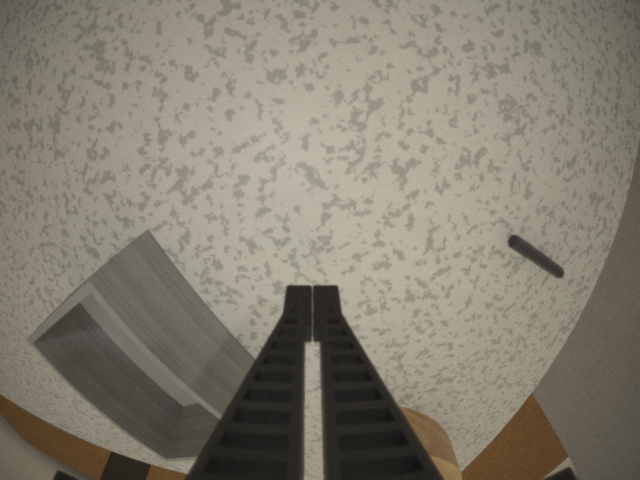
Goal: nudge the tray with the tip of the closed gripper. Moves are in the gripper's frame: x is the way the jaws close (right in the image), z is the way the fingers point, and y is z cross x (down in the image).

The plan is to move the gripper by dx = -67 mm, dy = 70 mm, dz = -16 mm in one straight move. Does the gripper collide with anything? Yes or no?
Yes

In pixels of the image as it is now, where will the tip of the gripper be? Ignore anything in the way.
[193, 406]

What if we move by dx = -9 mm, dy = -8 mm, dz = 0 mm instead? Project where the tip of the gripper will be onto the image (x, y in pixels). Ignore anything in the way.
[291, 275]

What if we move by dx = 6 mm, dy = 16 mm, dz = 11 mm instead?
[323, 306]

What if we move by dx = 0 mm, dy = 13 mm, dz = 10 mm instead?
[312, 303]
